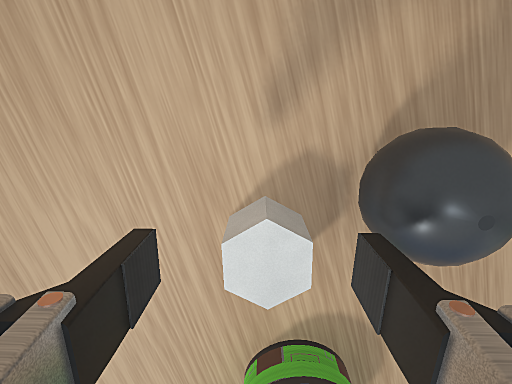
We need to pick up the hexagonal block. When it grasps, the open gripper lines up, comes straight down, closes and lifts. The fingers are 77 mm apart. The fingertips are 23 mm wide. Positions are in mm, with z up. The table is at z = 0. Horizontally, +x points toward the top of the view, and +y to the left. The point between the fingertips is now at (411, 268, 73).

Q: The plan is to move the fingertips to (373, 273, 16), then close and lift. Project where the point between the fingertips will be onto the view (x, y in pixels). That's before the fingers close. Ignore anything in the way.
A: (249, 264)

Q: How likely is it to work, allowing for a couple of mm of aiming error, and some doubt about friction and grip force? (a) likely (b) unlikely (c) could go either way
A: a
